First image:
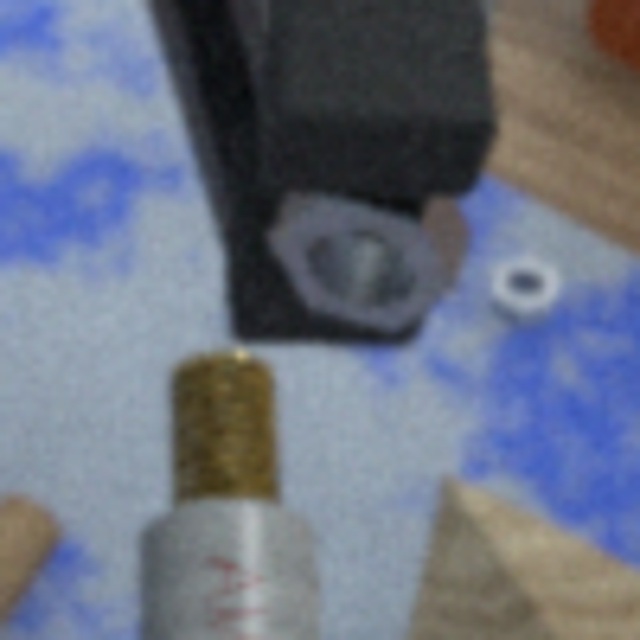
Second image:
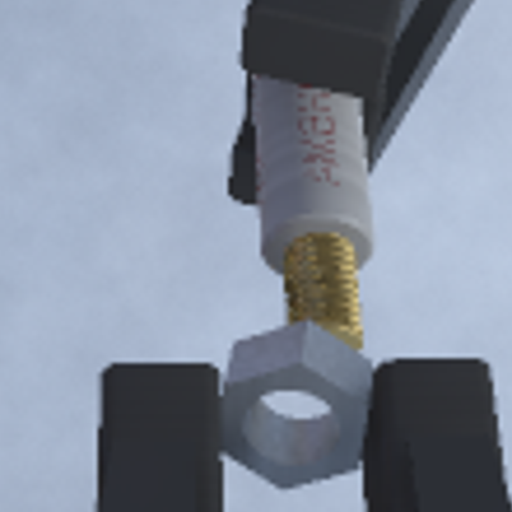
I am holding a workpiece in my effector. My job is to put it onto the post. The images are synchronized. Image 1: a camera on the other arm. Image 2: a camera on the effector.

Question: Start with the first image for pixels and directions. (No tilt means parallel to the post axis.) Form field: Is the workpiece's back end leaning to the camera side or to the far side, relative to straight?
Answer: The back end leans 13° to the far side.

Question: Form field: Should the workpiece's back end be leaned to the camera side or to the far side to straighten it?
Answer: The back end should be leaned 13° to the camera side.

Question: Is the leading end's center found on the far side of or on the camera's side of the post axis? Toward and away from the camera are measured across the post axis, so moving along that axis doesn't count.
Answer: far side

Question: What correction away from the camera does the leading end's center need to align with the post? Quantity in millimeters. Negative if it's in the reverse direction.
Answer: -5.6

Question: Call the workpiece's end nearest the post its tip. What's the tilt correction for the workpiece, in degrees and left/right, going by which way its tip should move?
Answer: 18° right

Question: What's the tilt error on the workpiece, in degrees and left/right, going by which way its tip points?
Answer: 18° left

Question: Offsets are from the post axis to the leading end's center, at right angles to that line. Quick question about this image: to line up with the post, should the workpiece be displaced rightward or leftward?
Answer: It should be displaced leftward.

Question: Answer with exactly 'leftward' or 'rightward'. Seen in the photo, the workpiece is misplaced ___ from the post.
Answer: rightward

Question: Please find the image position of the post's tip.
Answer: [222, 373]

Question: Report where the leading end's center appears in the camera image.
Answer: [361, 269]

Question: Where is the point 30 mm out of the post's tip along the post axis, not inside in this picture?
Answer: [210, 36]

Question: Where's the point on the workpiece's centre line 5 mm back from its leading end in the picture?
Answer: [377, 223]

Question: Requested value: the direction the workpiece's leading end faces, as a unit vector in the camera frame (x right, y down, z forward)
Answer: [-0.33, 0.78, -0.53]

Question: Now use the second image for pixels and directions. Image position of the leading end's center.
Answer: [299, 382]

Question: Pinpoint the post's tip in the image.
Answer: [325, 348]

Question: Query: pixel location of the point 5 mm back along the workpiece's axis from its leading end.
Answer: [293, 416]

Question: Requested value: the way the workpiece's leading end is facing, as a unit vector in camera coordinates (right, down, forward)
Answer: [0.17, -0.52, 0.83]

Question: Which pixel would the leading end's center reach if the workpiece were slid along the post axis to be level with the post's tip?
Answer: [293, 282]

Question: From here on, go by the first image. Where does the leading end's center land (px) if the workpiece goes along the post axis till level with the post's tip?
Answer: [370, 401]

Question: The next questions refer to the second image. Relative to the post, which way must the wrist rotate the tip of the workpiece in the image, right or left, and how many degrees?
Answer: Left, 7 degrees

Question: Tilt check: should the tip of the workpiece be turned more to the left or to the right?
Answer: left
